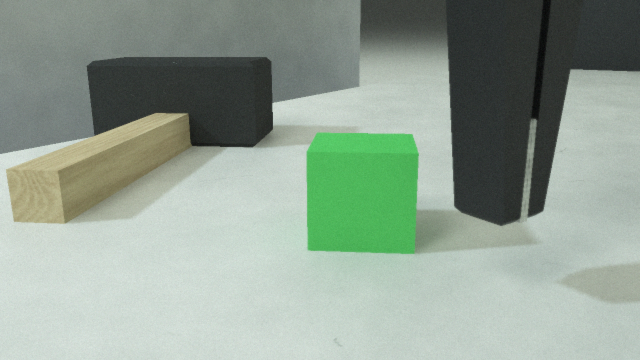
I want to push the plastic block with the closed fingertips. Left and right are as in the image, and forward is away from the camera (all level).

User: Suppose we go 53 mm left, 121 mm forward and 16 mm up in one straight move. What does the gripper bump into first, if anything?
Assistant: The plastic block
